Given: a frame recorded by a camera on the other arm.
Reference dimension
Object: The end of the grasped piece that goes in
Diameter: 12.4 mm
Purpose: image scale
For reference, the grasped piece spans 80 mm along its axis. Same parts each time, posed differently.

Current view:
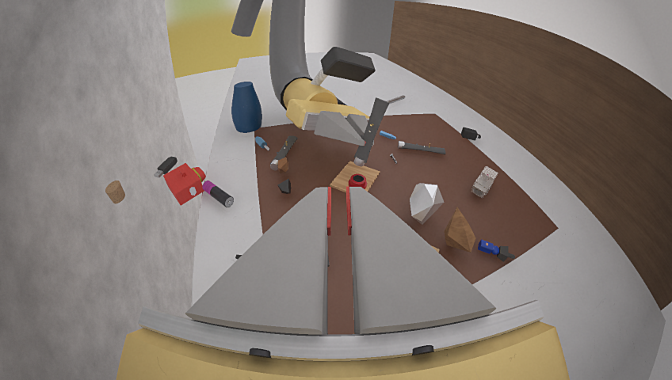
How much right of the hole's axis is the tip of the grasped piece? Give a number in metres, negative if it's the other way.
-0.0020
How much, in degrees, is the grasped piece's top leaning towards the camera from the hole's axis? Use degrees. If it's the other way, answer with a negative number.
-11
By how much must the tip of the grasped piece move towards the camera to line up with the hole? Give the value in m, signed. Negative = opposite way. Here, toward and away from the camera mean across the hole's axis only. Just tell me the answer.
+0.0024
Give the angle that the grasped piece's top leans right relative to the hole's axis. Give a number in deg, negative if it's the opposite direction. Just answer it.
+12
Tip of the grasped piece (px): [358, 163]
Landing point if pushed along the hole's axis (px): [356, 177]
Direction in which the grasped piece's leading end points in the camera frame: [-0.29, 0.83, 0.48]

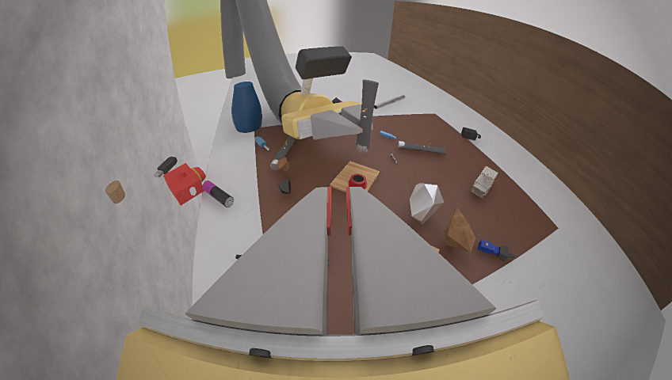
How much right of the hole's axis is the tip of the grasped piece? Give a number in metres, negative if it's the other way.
0.0000
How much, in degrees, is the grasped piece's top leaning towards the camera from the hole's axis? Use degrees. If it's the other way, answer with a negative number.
0
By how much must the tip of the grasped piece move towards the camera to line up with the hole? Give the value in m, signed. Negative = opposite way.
0.0000
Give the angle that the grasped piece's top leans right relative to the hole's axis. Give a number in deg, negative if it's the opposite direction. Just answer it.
0
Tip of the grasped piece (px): [362, 150]
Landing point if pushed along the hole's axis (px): [358, 178]
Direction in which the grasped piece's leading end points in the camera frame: [-0.06, 0.77, 0.64]

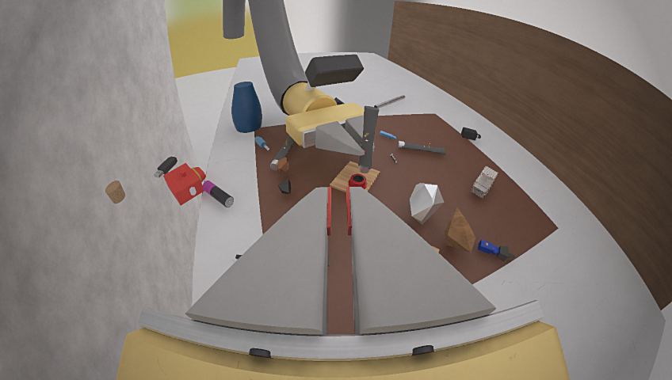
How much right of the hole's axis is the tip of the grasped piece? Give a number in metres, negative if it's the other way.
+0.0057
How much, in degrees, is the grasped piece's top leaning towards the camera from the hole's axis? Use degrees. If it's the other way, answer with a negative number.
-1
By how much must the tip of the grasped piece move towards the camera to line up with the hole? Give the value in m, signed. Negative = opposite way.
+0.0014
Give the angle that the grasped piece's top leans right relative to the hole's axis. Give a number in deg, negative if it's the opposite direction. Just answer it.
-1
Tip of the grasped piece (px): [364, 170]
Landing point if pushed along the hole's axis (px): [363, 178]
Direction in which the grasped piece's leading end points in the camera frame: [-0.04, 0.78, 0.63]

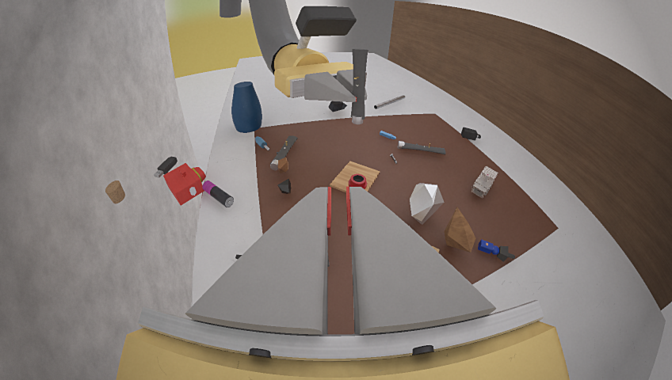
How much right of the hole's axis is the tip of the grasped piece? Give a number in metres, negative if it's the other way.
-0.0085
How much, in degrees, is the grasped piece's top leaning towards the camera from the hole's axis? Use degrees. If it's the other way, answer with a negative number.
-2
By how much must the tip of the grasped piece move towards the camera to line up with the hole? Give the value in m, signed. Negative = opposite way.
+0.0101
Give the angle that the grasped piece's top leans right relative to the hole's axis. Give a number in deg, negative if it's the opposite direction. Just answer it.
-4
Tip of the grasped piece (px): [357, 122]
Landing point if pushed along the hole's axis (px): [352, 172]
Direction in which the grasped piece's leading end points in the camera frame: [0.00, 0.79, 0.61]

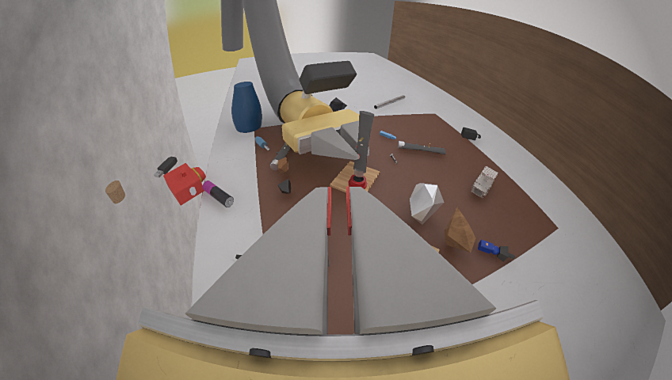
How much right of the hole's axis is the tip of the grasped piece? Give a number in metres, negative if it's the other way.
+0.0001
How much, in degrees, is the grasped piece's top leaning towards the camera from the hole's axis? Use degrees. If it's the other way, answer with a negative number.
0
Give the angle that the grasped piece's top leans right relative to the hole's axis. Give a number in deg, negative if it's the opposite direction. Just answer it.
0
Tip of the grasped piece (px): [359, 174]
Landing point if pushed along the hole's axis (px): [358, 178]
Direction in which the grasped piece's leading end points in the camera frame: [-0.06, 0.76, 0.64]

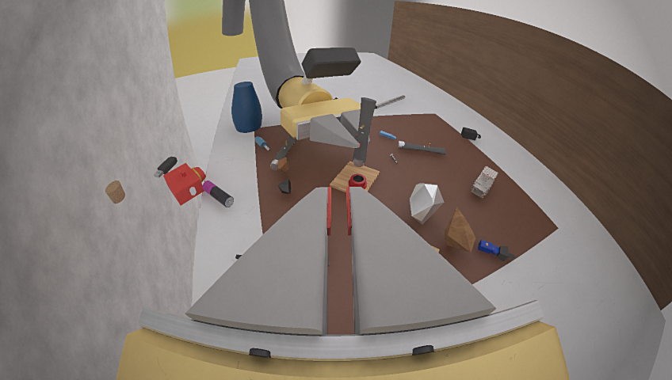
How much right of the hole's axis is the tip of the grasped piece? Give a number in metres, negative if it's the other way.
-0.0022
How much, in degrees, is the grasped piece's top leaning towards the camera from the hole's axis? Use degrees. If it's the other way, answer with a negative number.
-1
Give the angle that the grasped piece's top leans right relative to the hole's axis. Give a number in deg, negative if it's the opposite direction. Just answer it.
+2
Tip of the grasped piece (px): [358, 164]
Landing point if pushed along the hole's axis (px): [356, 178]
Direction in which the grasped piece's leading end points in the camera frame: [-0.09, 0.78, 0.62]

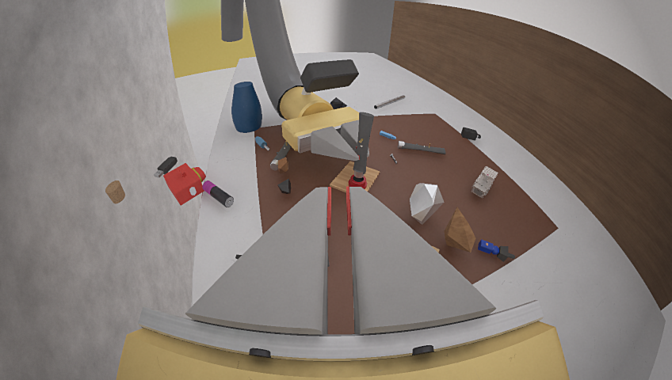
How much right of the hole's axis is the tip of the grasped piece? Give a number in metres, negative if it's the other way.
0.0000
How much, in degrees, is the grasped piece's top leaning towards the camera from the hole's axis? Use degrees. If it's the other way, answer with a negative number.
0
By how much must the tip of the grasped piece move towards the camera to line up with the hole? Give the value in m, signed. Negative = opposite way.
0.0000
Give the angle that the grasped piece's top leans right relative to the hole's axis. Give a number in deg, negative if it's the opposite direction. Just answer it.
0
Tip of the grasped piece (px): [358, 174]
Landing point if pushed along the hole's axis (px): [358, 178]
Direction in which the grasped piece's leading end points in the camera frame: [-0.06, 0.77, 0.64]

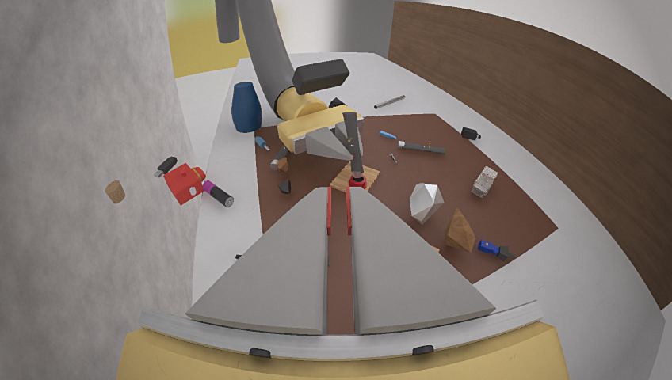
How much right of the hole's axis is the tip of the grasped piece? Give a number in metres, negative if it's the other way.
-0.0010
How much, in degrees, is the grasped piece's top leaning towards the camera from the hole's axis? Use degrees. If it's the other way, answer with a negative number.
-4
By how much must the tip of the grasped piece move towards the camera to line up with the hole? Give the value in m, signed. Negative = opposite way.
+0.0011
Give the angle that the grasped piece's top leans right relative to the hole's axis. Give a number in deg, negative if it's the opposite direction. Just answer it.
-12
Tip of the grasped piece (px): [357, 175]
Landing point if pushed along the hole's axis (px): [357, 177]
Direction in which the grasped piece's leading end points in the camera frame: [0.15, 0.81, 0.56]
